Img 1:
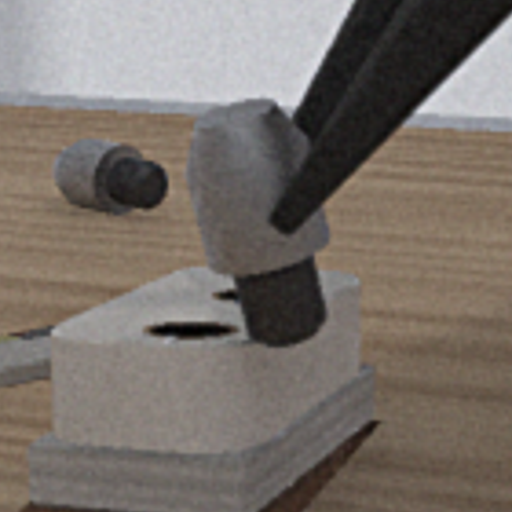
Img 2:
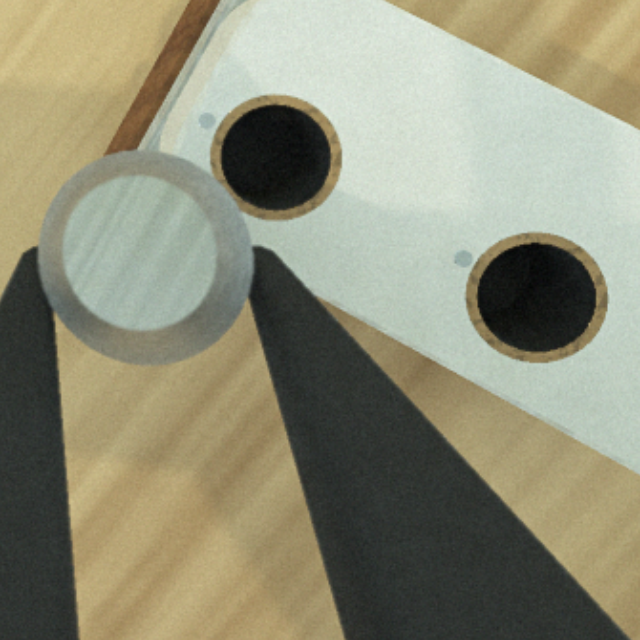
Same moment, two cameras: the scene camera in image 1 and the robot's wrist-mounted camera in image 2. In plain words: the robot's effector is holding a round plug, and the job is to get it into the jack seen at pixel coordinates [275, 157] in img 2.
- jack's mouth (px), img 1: (190,330)
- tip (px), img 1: (290,335)
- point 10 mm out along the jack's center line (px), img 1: (191,267)
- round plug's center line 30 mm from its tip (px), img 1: (244,150)
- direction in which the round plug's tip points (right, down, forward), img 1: [0.27, 0.88, 0.39]
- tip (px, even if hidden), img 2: (153,262)
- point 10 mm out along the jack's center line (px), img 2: (297,168)
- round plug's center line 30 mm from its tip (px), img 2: (141,253)
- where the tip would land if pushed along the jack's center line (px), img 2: (152,259)
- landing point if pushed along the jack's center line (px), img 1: (290,345)
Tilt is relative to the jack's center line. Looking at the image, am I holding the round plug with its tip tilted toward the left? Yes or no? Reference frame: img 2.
No
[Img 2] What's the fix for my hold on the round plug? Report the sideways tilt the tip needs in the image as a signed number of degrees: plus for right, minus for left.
-7°
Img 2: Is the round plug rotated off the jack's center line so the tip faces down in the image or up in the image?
down
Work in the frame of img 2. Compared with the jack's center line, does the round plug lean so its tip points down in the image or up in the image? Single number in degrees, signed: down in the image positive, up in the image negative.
15
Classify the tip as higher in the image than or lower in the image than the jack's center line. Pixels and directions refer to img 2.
lower
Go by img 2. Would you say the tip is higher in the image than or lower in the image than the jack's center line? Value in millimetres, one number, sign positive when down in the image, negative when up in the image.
13
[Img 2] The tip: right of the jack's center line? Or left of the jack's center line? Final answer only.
left
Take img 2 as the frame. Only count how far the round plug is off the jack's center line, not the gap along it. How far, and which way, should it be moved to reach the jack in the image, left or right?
15 mm right
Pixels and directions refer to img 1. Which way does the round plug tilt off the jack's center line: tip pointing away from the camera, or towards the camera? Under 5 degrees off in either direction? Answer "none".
away
